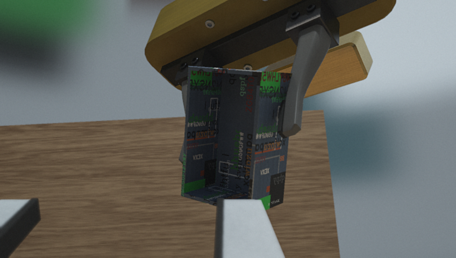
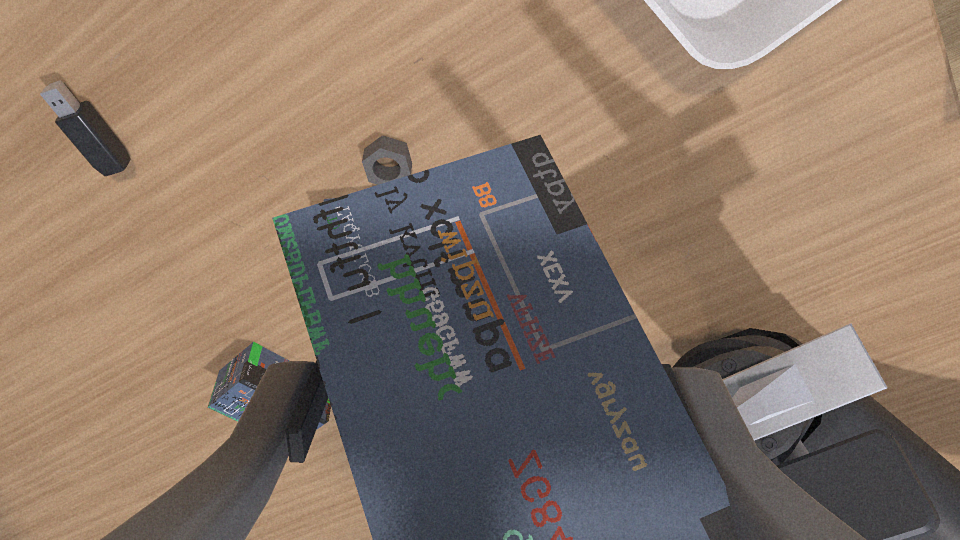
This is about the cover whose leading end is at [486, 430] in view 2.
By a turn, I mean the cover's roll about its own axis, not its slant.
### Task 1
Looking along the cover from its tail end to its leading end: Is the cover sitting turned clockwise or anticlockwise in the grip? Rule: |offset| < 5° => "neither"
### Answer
Anticlockwise

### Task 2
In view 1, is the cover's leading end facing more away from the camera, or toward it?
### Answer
Toward
